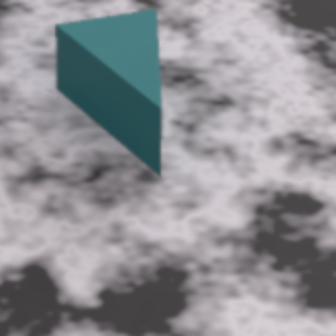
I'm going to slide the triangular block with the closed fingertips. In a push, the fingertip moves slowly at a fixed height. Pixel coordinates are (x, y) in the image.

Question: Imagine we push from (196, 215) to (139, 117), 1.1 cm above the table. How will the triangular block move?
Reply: It slides along with almost no turn.
